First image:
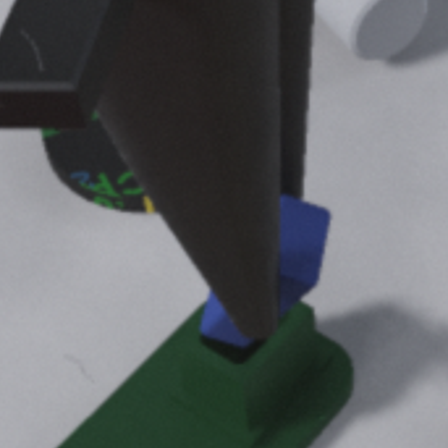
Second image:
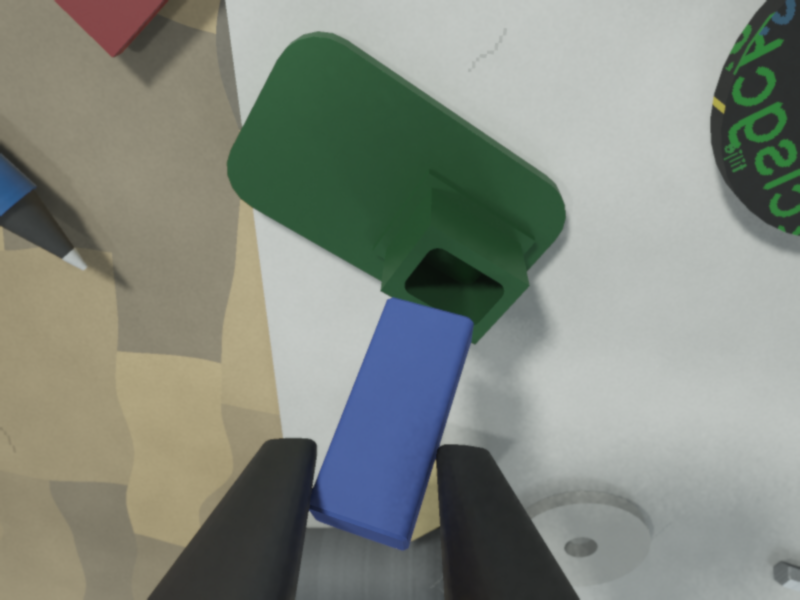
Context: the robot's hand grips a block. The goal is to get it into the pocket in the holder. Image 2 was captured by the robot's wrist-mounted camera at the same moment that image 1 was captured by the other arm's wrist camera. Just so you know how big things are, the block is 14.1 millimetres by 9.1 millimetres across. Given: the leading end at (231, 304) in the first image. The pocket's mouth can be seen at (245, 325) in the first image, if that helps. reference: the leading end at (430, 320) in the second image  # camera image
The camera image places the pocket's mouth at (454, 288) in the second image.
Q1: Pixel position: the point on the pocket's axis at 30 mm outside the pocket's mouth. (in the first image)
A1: (232, 217)
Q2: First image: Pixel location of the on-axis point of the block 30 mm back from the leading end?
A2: (291, 247)
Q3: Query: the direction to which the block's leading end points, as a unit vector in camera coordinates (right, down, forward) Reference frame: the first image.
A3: [-0.40, 0.40, 0.82]
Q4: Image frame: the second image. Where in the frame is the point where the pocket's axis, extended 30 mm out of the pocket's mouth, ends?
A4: (458, 408)
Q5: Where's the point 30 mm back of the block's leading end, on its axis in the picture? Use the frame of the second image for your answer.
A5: (366, 503)
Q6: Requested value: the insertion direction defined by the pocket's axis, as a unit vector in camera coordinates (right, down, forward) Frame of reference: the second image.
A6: [0.05, -0.55, 0.83]
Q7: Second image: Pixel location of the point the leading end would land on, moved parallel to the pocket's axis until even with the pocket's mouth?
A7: (431, 282)
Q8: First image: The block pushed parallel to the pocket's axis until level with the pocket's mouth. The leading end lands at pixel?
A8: (236, 343)
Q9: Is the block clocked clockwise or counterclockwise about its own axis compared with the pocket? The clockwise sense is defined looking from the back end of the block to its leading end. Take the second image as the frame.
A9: counterclockwise
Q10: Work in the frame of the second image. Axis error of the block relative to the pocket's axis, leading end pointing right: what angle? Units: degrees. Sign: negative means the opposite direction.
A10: 17
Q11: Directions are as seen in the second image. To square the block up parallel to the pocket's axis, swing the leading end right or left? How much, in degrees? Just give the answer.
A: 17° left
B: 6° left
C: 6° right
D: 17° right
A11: A
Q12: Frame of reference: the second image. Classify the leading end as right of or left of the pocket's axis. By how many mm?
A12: left, 4.0 mm
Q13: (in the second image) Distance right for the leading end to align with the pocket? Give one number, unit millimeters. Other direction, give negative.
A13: 4.0
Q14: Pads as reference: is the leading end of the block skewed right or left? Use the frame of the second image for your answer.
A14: right
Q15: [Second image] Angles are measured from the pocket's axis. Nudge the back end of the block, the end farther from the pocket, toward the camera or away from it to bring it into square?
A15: Toward the camera
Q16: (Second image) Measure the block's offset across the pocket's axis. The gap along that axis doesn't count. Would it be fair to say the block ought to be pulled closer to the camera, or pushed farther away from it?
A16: pushed
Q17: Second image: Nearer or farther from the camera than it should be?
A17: nearer
